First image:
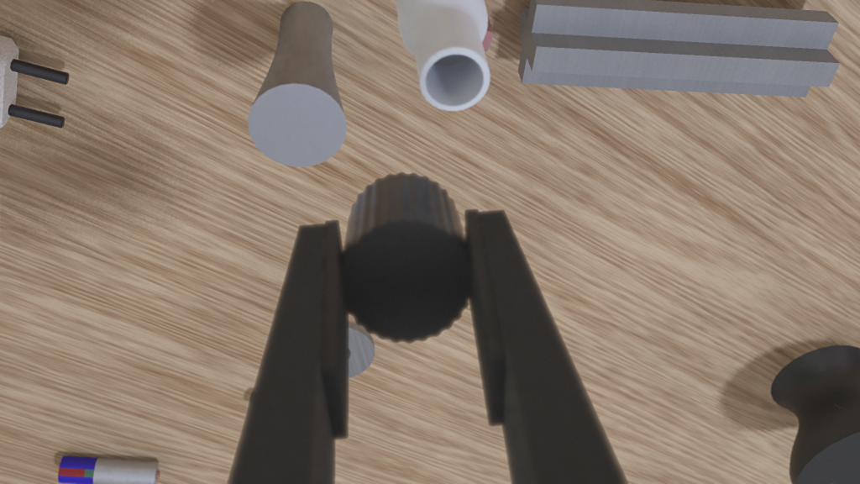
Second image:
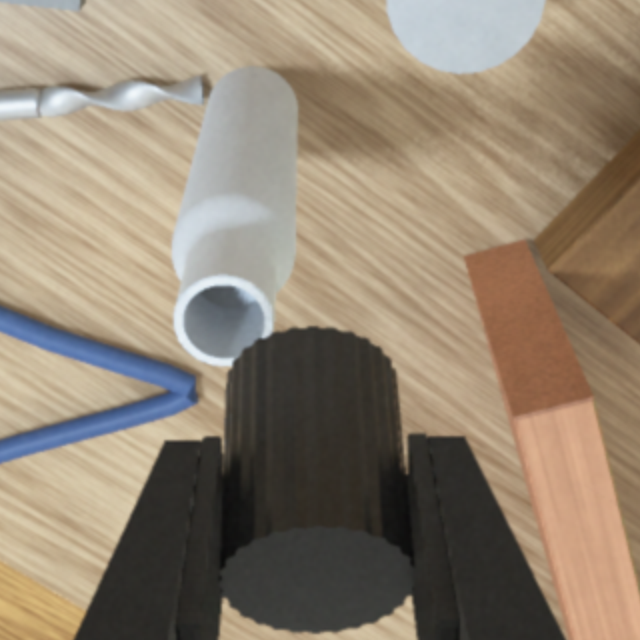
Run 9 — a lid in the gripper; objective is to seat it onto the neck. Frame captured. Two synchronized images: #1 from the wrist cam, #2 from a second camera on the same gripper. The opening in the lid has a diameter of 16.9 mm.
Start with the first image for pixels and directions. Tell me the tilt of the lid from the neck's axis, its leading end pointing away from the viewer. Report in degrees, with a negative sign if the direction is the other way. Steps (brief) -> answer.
If it were straight, the lid would be seen about 39° from end-on
It's seen about 19° from end-on
Its rear end leans 39 - 19 = 20° toward the viewer, so its leading end points away from the viewer
Answer: 20

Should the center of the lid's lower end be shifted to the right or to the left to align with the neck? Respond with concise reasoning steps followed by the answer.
Leading end at (404, 226), neck at (454, 80)
Gap along the axis ≈ 37.7 mm
Pushed straight on, it lands at (395, 122)
Its miss has a component of 63.9 px to the left
Scale that way ≈ 4.45 px/mm
Offset = 63.9 / 4.45 = 14.4 mm
Answer: right

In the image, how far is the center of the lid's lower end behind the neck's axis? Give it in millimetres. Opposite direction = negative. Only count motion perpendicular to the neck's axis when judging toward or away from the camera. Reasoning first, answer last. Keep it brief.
The first image: leading end at (404, 226), neck at (454, 80)
The second image: leading end at (311, 384), neck at (223, 322)
Let g be the gap along the axis, d the offset away from the first image's camera, and s the offset to the right in the first image
s ≈ -14.4 mm
In the first image it looks 25.1 mm out along the axis: 0.5 g + 0.86 d + 0.07 s = 25.1
In the second image it looks 6.3 mm out along the axis: 0.44 g - 0.87 d + 0.21 s = 6.3
Solving: g = 37.8 mm, d = 8.4 mm
Answer: 8.4

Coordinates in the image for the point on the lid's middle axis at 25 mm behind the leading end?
(406, 275)

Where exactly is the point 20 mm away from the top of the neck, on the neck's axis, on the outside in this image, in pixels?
(464, 129)

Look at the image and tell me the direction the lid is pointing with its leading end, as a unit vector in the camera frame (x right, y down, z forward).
[-0.04, -0.34, 0.94]

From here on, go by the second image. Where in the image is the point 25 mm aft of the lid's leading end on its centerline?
(316, 557)

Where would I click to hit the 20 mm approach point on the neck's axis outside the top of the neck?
(215, 384)

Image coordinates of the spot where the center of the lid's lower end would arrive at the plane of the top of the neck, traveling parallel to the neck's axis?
(310, 265)

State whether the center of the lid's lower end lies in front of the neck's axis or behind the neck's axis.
in front
